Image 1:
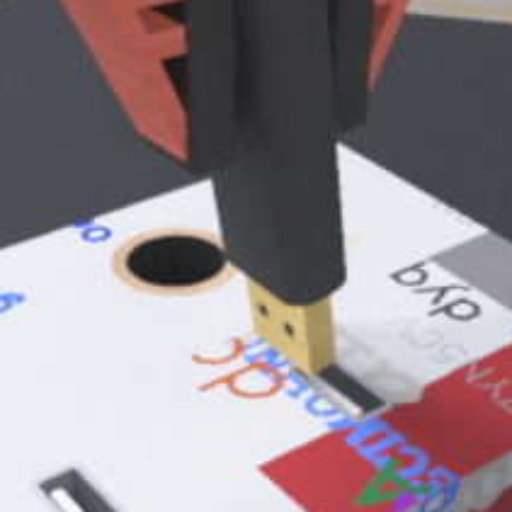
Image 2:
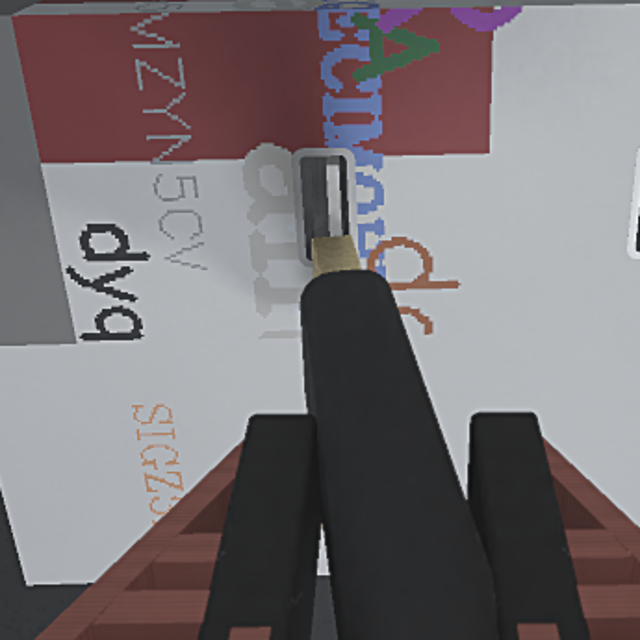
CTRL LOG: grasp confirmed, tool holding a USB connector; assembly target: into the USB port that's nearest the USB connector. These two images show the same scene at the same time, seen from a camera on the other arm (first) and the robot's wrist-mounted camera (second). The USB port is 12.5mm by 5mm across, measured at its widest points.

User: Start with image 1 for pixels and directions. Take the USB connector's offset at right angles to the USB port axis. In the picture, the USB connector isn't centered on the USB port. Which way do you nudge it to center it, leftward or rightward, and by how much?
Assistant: Rightward, 6 mm

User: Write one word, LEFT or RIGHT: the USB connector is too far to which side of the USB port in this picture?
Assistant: LEFT

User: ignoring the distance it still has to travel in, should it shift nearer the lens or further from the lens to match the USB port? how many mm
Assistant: nearer the lens, 6 mm

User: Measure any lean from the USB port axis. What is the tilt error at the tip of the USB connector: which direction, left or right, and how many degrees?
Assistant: Right, 7.3°

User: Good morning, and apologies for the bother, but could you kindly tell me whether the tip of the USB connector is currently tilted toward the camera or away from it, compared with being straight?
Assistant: Away

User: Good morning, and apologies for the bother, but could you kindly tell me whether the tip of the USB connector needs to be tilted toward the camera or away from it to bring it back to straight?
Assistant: Toward

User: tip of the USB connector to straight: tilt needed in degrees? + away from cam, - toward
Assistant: -5.6°
